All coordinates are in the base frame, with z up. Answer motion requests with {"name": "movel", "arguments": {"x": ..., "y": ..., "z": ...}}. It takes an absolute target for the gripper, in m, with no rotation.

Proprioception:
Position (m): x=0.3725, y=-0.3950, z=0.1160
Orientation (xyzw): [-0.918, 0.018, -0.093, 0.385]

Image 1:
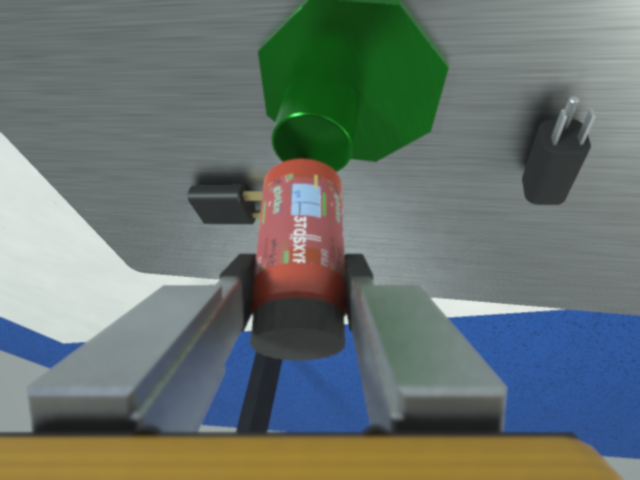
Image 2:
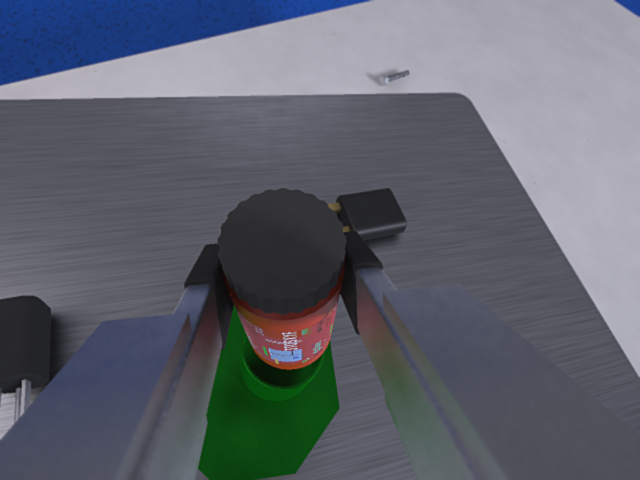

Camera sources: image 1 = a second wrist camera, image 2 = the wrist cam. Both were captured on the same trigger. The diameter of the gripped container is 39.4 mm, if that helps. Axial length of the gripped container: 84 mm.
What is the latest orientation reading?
[-0.918, 0.018, -0.093, 0.385]

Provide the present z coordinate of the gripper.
0.1160

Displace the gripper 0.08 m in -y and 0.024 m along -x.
{"name": "movel", "arguments": {"x": 0.3485, "y": -0.4750, "z": 0.1160}}
